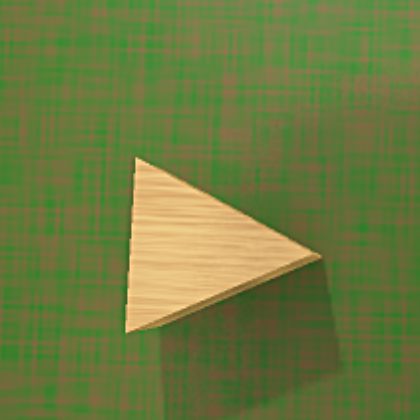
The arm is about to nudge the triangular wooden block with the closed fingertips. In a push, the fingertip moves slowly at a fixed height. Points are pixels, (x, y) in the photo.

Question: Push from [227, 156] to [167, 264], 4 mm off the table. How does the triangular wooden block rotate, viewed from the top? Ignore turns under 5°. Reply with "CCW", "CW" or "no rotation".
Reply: CCW

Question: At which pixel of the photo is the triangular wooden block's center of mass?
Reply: [204, 250]

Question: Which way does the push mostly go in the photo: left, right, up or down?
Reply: down
